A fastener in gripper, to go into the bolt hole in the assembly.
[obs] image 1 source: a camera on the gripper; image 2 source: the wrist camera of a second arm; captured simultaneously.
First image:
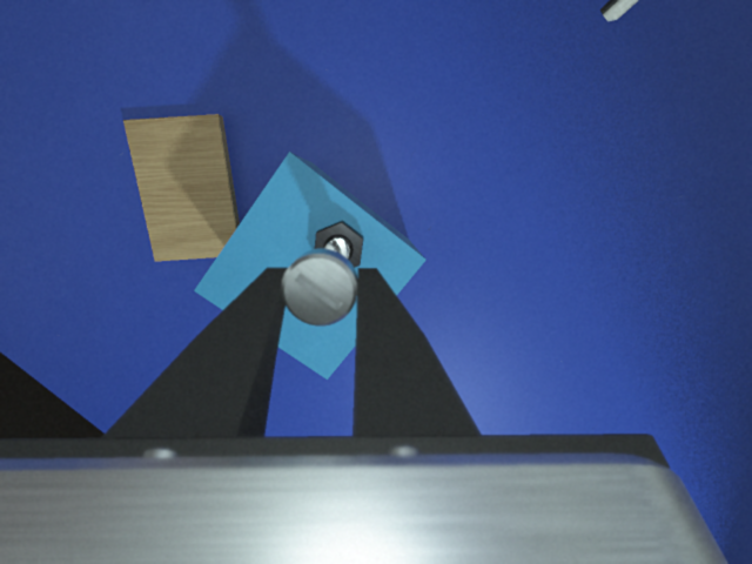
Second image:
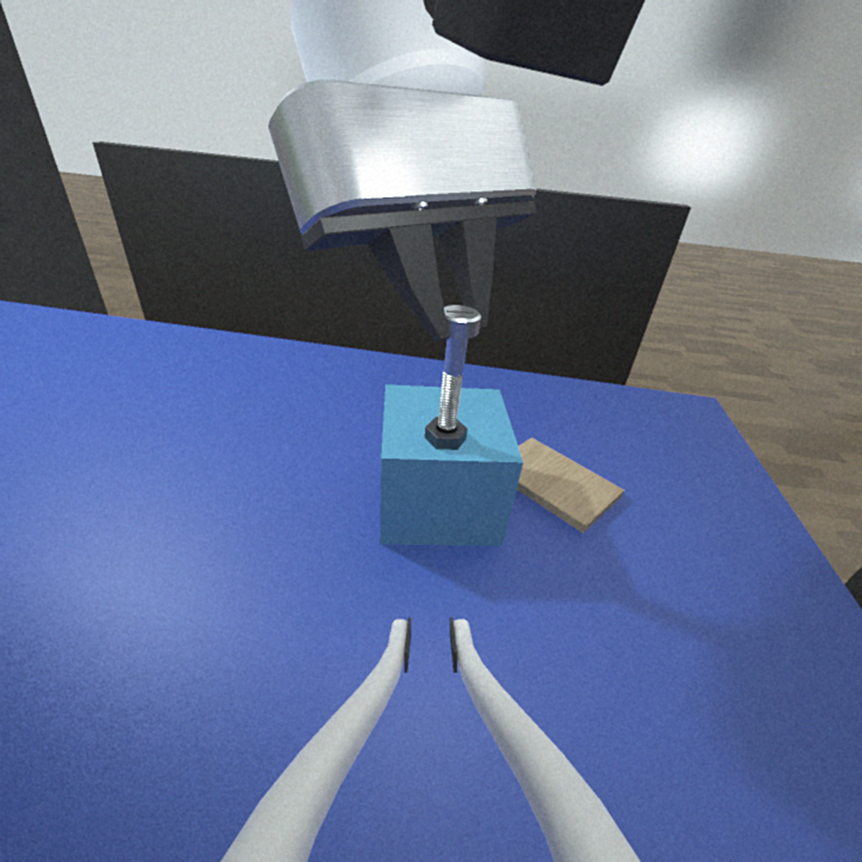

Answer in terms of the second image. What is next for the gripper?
It's lined up and straight, so guide it straight in.
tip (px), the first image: [337, 249]
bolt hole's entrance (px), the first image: [338, 249]
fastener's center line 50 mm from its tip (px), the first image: [324, 279]
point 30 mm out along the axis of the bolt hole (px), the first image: [331, 263]
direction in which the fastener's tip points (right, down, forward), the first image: [-0.03, -0.25, 0.97]
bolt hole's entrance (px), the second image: [446, 427]
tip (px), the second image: [447, 424]
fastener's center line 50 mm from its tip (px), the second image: [457, 337]
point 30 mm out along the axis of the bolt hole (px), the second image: [452, 377]
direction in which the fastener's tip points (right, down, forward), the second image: [-0.08, 0.80, 0.59]
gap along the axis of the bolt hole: 1.5 mm
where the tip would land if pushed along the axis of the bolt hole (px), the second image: [446, 427]
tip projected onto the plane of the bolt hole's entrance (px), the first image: [338, 249]
